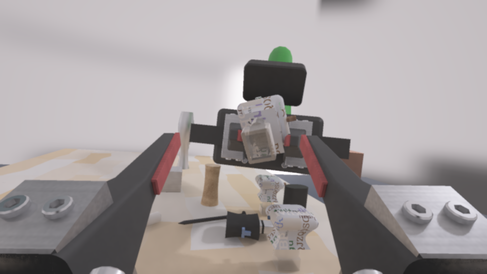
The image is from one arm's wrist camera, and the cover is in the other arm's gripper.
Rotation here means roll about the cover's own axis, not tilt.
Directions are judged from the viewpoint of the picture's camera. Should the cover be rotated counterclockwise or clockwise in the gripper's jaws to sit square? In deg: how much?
clockwise, 18 degrees
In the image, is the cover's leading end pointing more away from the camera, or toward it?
toward
